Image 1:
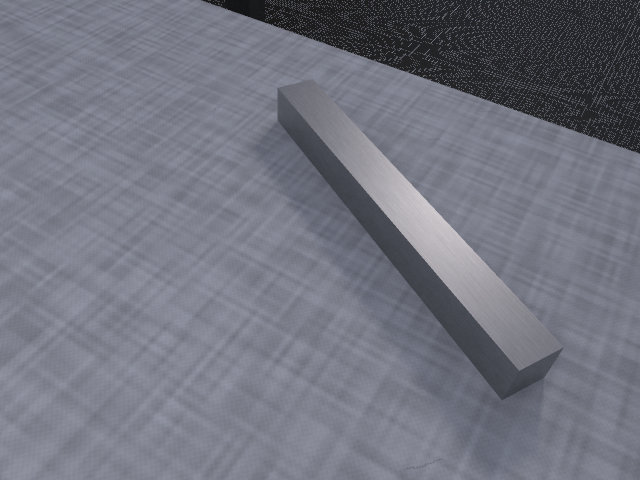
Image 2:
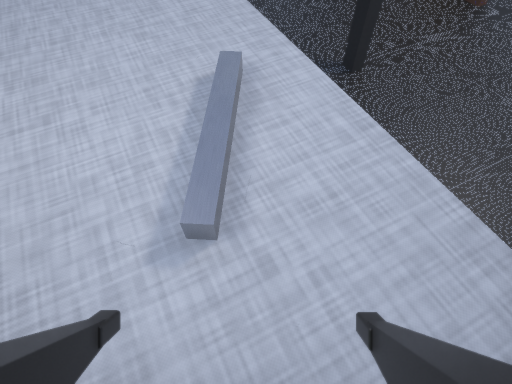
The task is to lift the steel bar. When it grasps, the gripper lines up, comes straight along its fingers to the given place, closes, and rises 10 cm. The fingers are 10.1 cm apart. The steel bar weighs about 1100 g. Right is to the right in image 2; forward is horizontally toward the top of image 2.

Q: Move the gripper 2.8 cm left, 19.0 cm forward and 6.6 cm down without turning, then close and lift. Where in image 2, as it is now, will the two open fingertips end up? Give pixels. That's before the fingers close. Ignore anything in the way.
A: (166, 127) and (272, 126)

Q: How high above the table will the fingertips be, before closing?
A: 1.5 cm

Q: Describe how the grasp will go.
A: It's held firmly, and lifts cleanly.

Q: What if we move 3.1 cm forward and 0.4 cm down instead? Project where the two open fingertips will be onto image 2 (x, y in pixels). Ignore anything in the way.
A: (138, 257) and (342, 258)

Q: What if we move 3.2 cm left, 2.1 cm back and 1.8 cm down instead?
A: (52, 380) and (281, 382)

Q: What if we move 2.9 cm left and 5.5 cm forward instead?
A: (91, 212) and (281, 212)

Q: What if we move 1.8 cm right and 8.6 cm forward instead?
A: (187, 166) and (359, 166)

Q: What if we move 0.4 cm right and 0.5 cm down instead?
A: (134, 323) and (362, 324)

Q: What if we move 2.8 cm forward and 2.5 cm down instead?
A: (149, 277) and (335, 278)

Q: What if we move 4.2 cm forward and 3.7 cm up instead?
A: (113, 190) and (359, 190)
